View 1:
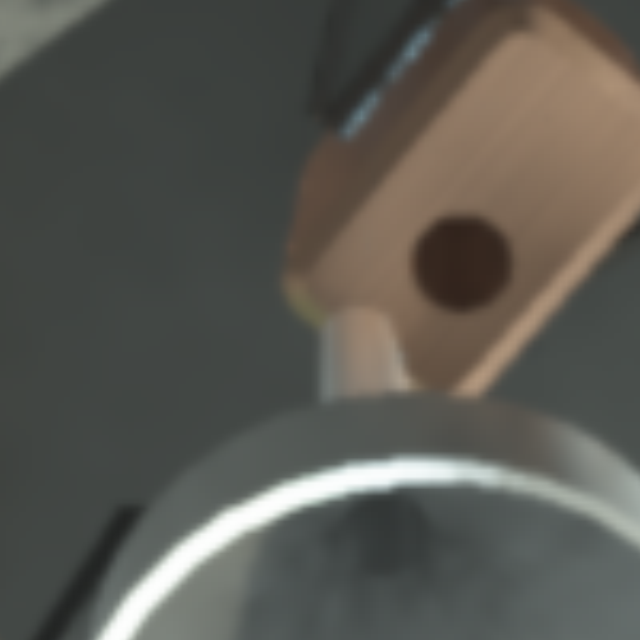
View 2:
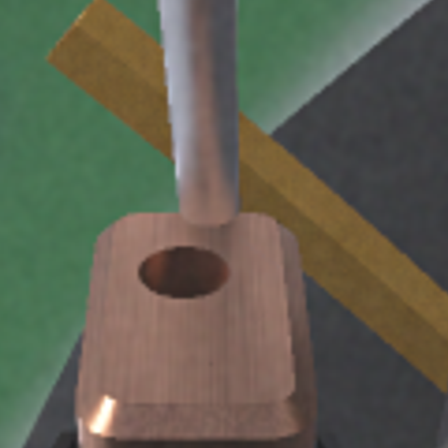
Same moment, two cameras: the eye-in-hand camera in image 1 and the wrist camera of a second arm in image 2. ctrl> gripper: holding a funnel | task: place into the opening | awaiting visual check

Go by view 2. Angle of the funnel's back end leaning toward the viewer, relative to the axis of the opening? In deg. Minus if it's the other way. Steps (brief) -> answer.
If it were straight, the funnel would be seen about 58° from end-on
It's seen about 57° from end-on
Its back end leans 58 - 57 = 1° toward the viewer, so its leading end points away from the viewer
Final answer: +1
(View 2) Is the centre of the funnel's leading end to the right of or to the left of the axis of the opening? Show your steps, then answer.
Leading end at (209, 209), opening at (184, 271)
Gap along the axis ≈ 0.3 mm
Pushed straight in, it lands at (209, 212)
Its miss has a component of 25.7 px to the right
Scale that way ≈ 10.2 px/mm
Offset = 25.7 / 10.2 = 2.5 mm
Final answer: Right
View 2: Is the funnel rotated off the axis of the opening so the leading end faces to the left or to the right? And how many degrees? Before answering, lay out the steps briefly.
Leading end at (209, 209)
20 mm back along its center line: (199, 30)
If it were straight, that would be at (211, 27)
The difference has a component of 11.9 px to the left
At about 10.87 px/mm, that's 11.9 / 10.87 = 1.1 mm
Its back end leans asin(1.1 / 20) = 3° that way, so its leading end points to the right
Final answer: Right, 3°
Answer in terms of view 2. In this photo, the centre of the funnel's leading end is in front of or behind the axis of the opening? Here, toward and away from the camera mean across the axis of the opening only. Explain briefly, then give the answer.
View 2: leading end at (209, 209), opening at (184, 271)
View 1: leading end at (357, 340), opening at (461, 263)
Let g be the gap along the axis, d the offset away from view 2's camera, and s the offset to the right in view 2
s ≈ 2.5 mm
In view 2 it looks 6.4 mm out along the axis: 0.82 g + 0.57 d - 0.01 s = 6.4
In view 1 it looks -9.4 mm across the axis (right is positive): -0.72 d - 0.7 s = -9.4
Solving: g = 0.4 mm, d = 10.6 mm
Final answer: Behind
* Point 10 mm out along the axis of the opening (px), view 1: (465, 297)
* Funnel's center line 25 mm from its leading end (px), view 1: (373, 450)
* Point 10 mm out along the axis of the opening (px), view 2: (183, 180)
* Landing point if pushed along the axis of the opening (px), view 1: (358, 339)
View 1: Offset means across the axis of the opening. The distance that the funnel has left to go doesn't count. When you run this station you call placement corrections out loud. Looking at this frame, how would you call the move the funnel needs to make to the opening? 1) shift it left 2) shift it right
2
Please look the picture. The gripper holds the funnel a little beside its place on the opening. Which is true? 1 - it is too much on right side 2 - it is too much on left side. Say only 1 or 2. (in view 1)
2
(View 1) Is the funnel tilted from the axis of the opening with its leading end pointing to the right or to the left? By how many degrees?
Left, 4°
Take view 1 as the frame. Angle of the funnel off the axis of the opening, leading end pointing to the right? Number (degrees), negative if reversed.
-4
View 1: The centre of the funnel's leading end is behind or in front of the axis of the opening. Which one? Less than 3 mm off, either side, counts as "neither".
Behind
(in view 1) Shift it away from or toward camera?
Toward
